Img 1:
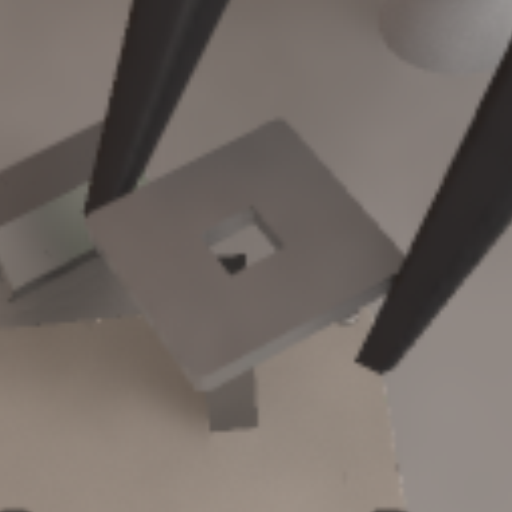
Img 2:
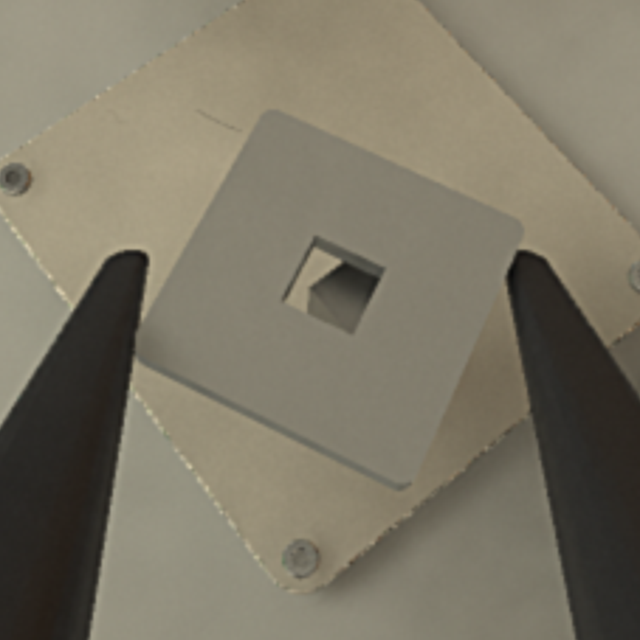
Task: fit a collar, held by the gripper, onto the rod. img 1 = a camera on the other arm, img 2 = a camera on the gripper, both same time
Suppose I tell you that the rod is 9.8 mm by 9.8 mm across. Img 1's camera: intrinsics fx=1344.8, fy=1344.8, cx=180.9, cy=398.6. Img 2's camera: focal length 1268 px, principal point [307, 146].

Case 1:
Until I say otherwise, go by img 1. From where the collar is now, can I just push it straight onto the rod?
Not yet. Tilt the collar's rear end 2° right, pivoting on its bottom. Turn it 26° clockwise, as seen from its rear end. Shift the collar 4.5 mm left. Then slide it straight on.

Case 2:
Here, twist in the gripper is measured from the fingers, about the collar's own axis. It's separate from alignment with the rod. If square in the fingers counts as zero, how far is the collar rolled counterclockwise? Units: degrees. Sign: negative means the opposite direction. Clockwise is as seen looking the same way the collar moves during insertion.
-26

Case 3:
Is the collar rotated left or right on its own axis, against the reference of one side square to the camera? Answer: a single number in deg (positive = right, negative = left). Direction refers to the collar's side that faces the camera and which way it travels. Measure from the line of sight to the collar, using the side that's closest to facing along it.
+25
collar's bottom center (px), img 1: [243, 257]
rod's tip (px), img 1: [219, 278]
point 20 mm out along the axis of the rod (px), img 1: [213, 202]
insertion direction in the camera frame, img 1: [0.08, 0.54, 0.83]
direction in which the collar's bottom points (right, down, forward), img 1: [0.12, 0.53, 0.84]
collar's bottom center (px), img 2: [331, 295]
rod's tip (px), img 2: [356, 292]
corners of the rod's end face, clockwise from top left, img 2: [309, 286], [361, 248], [403, 298], [351, 338]
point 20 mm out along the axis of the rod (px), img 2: [365, 246]
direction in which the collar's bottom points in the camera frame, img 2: [-0.05, 0.43, 0.90]
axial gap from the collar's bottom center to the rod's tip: 5.8 mm
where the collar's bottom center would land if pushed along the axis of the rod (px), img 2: [329, 307]
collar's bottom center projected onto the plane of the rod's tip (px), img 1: [245, 278]
